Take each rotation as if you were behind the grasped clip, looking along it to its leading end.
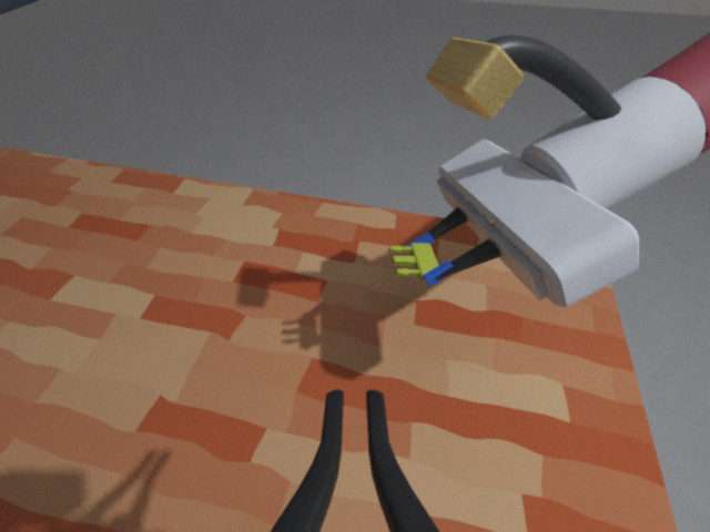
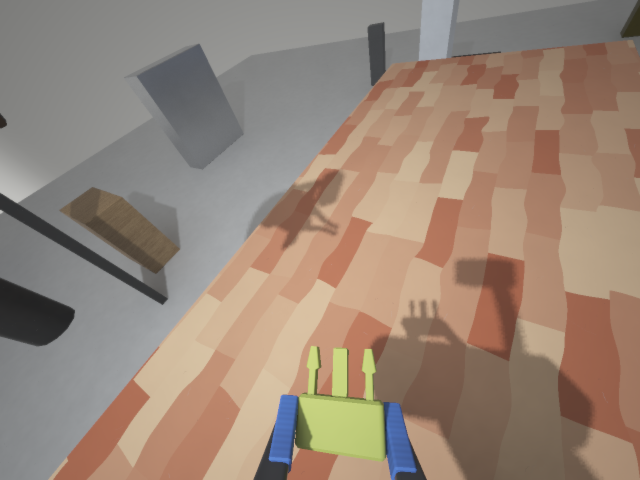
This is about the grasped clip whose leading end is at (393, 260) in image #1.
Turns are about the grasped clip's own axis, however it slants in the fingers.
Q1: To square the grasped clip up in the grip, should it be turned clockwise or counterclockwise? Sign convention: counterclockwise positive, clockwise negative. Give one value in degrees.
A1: -15
